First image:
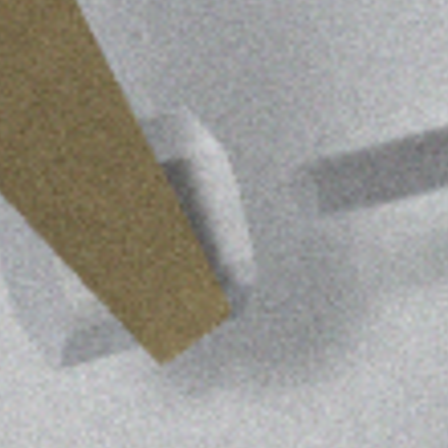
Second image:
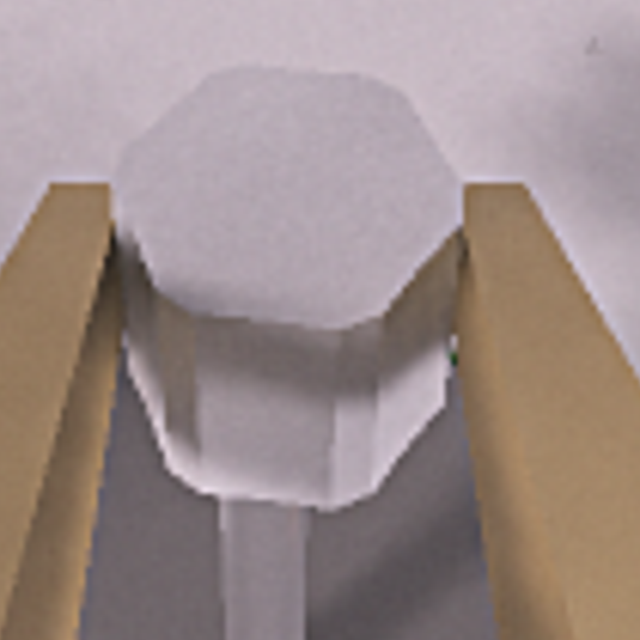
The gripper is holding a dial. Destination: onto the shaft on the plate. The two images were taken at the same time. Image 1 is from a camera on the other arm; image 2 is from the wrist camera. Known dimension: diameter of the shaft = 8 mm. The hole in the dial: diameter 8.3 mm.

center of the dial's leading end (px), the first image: (211, 213)
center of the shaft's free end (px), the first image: (305, 193)
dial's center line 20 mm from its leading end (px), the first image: (54, 253)
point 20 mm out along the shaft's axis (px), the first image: (154, 232)
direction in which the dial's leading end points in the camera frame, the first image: [0.82, -0.26, 0.51]
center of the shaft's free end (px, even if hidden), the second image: (262, 454)
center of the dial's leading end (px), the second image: (287, 370)
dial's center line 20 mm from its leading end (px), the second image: (288, 216)
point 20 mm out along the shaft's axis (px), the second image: (260, 315)
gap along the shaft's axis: 11.7 mm
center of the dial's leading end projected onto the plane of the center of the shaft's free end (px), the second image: (287, 447)
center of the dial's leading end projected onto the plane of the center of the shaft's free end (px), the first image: (298, 191)

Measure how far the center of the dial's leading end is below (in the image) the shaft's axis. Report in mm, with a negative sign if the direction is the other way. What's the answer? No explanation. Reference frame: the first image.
-0.5

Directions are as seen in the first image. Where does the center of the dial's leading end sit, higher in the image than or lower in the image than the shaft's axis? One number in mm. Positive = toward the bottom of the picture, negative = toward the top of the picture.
-0.5
